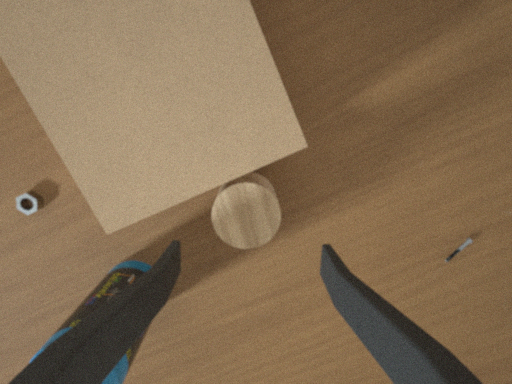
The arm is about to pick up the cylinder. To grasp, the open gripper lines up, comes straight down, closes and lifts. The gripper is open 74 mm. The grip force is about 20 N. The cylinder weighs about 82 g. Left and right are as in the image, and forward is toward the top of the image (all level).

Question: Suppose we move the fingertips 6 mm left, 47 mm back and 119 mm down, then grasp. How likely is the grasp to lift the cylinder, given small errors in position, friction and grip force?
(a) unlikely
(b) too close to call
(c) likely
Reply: a
